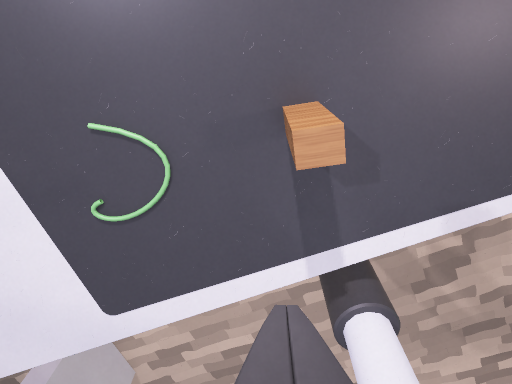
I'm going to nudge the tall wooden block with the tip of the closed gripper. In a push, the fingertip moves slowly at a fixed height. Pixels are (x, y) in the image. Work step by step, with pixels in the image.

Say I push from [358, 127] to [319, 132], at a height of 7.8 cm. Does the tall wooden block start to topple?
Center of mass: [308, 130]
The push is 7.8 cm up, and the edge of the base is 1.9 cm past the center of mass.
Tipping takes table friction over about 0.2, and most tables have more.
Answer: Yes.
